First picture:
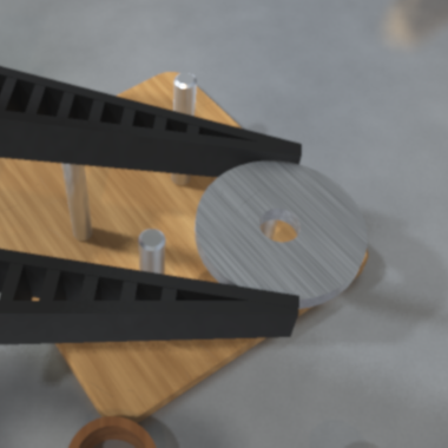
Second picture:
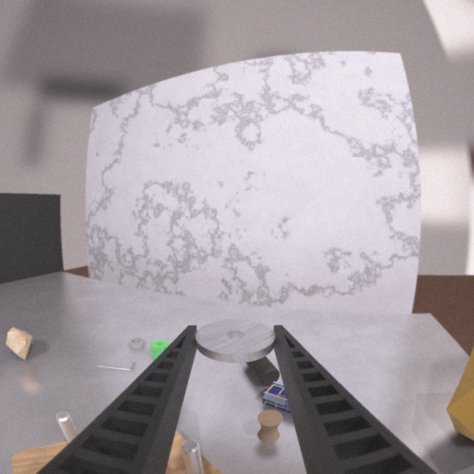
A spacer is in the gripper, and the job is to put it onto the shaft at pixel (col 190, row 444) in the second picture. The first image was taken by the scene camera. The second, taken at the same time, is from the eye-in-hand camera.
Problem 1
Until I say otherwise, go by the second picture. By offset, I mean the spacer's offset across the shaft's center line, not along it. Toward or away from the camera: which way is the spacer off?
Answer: Away from the camera

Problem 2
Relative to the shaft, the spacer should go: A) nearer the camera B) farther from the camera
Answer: A

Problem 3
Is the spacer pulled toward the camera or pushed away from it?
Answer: pushed

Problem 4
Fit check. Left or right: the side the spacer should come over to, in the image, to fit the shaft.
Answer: Left
